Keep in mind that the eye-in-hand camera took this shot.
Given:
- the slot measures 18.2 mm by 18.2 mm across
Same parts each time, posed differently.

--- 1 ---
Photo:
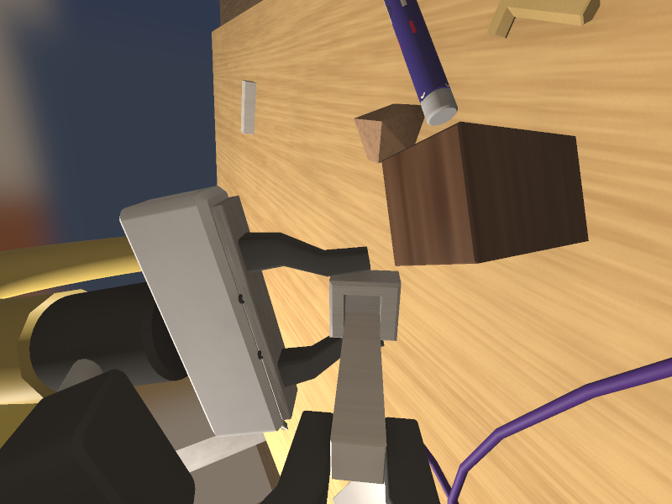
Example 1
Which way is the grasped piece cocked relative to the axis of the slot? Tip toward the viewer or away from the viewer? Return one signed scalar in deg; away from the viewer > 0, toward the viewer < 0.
0

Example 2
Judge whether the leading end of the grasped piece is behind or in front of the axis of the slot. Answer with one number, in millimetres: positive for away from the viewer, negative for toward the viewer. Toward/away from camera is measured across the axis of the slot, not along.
0.0

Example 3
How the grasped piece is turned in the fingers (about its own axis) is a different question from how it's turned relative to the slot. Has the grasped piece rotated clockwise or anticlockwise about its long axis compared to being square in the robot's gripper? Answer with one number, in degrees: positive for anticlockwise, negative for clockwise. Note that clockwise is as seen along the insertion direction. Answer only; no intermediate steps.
0
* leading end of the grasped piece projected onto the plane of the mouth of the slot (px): (362, 312)

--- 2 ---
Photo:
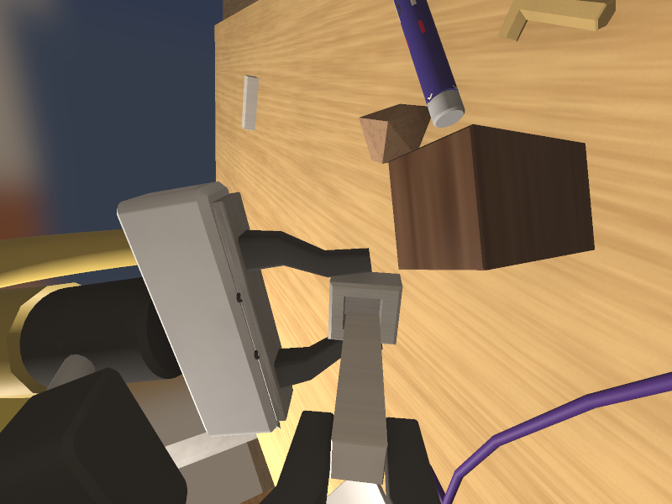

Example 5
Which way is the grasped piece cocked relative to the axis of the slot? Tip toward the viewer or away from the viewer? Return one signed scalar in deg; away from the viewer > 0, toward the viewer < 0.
0

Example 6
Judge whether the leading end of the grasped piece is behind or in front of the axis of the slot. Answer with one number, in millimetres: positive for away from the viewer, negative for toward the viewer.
0.2

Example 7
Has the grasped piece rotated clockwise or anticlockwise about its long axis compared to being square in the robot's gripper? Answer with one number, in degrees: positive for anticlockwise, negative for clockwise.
-2
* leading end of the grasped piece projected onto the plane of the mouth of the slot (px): (362, 315)

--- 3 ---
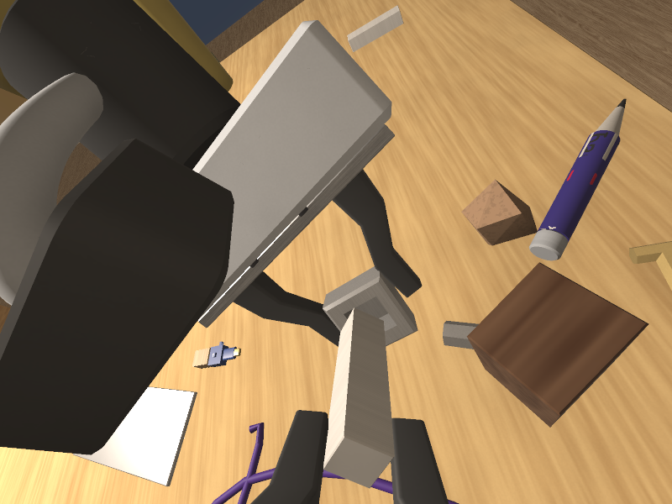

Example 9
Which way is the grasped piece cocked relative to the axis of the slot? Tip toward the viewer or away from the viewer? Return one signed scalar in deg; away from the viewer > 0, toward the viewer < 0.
0

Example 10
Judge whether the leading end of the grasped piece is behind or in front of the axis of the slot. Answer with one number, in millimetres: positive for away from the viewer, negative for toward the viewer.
-1.2

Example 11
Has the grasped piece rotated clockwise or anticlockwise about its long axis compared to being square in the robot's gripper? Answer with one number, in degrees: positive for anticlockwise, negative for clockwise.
-24
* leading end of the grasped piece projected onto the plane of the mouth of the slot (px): (362, 317)

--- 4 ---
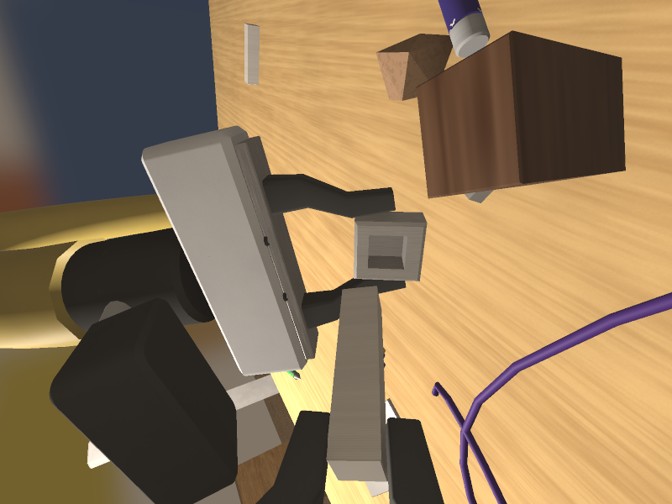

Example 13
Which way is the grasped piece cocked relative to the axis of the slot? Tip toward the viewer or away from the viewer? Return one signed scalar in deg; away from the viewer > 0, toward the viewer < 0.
-10

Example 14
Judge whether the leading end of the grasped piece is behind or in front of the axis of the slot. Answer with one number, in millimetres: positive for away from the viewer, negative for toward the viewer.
7.6

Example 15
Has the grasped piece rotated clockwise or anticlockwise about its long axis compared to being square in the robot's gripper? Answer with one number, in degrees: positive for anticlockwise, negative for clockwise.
11
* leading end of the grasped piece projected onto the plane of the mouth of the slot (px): (363, 266)

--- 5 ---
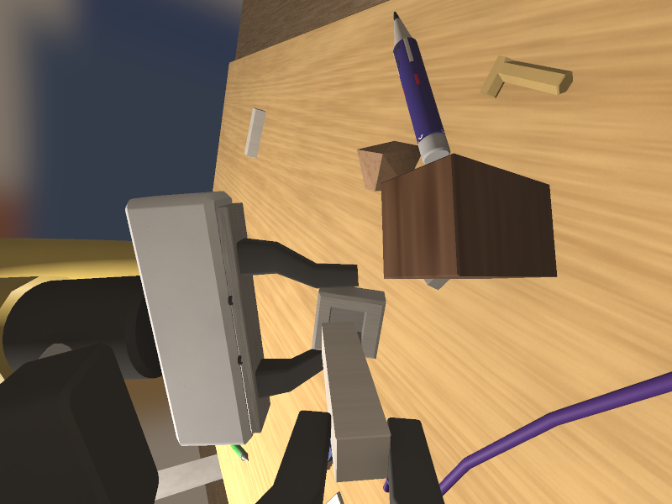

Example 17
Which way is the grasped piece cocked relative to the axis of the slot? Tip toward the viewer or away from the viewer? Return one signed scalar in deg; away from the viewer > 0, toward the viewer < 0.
0

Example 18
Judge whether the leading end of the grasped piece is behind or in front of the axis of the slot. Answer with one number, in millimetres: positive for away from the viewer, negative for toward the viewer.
-2.0

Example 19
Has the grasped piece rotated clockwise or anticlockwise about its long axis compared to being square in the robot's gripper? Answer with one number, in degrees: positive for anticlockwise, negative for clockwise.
0
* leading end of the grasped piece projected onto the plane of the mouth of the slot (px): (339, 321)

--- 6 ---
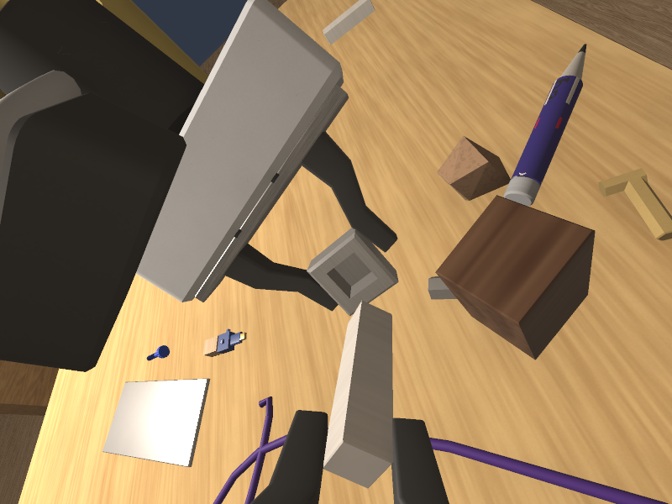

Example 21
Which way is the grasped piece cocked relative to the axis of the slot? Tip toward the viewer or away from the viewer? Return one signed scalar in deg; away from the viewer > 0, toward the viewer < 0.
-5

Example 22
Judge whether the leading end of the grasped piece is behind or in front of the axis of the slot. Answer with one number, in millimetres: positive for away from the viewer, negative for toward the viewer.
10.1

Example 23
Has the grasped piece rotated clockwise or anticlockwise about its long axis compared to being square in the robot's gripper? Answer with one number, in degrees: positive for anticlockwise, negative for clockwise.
-24
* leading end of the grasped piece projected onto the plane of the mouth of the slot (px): (369, 295)
